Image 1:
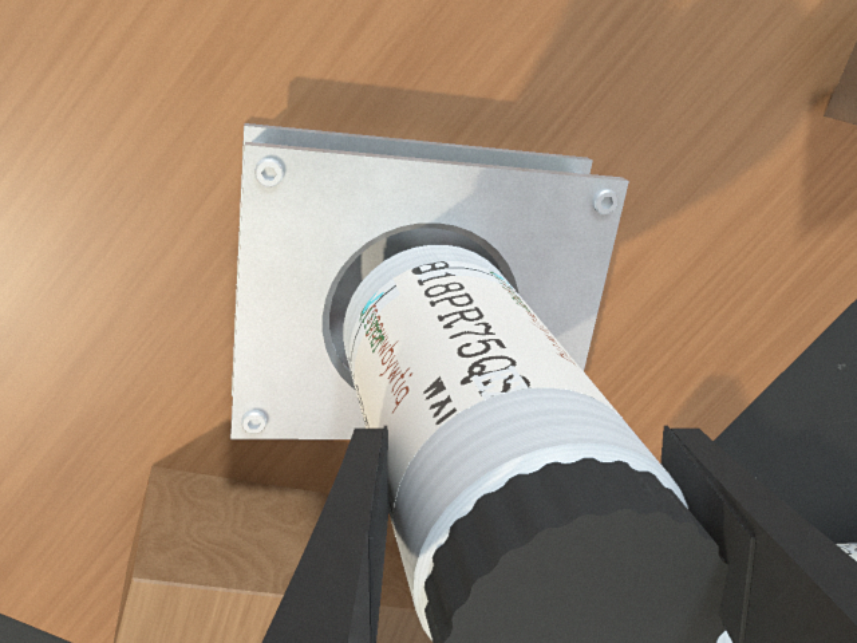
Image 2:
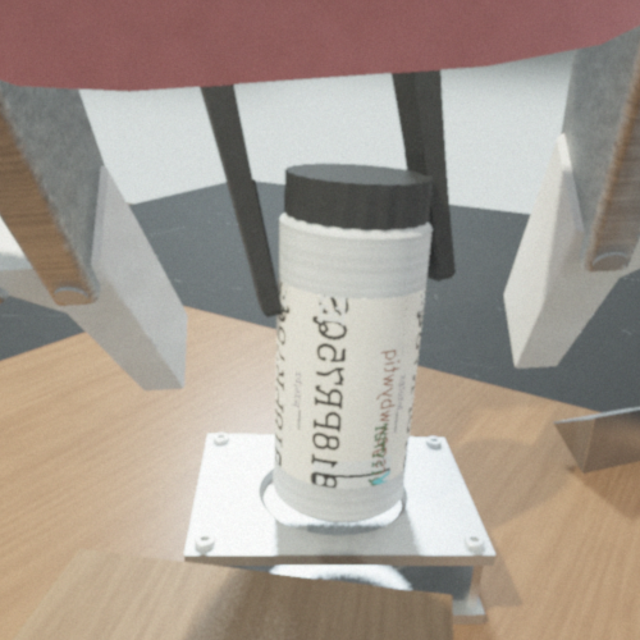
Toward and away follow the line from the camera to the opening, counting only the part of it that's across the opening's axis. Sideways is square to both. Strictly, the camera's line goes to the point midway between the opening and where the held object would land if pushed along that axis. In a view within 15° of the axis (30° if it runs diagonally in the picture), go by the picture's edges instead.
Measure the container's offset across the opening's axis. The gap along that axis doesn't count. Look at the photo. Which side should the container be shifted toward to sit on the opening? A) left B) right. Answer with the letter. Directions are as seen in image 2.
A

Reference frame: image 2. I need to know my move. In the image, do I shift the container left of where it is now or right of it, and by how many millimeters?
Left of it, 2 mm

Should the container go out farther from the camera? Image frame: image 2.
Yes

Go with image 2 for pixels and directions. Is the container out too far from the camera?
No
